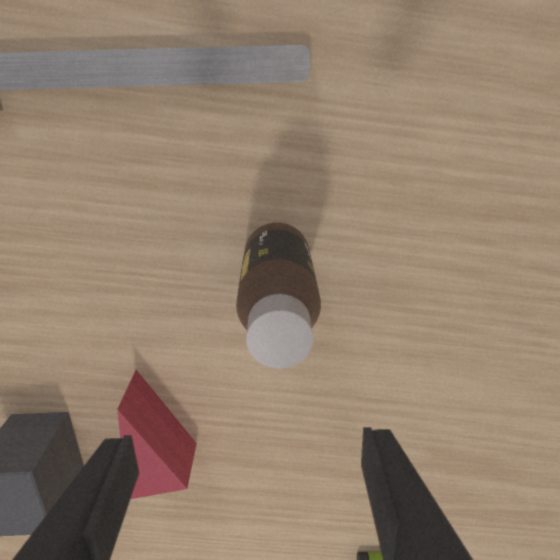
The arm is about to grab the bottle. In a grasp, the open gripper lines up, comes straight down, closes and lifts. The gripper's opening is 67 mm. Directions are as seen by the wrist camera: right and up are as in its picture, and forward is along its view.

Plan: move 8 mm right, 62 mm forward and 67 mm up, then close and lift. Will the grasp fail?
Yes

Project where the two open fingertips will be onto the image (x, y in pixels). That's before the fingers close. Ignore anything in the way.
[200, 244] and [354, 239]

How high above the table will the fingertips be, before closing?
80 mm
